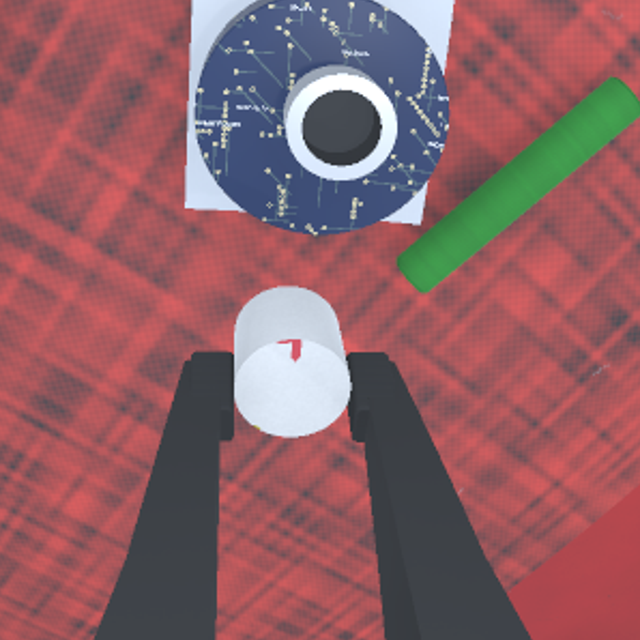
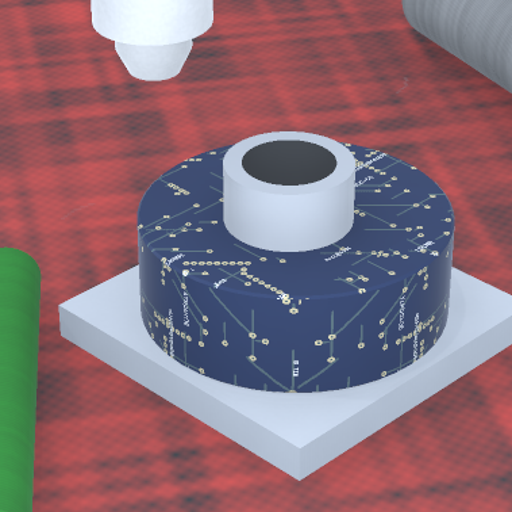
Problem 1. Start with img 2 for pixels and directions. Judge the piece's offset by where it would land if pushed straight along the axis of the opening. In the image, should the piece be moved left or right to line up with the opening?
Right
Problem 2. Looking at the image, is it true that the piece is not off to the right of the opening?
Yes
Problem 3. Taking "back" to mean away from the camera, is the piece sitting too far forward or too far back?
too far back
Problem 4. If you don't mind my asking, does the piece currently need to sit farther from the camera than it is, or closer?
closer
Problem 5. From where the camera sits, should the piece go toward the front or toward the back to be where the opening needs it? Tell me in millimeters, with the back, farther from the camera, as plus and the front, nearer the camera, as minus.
-35.1 mm
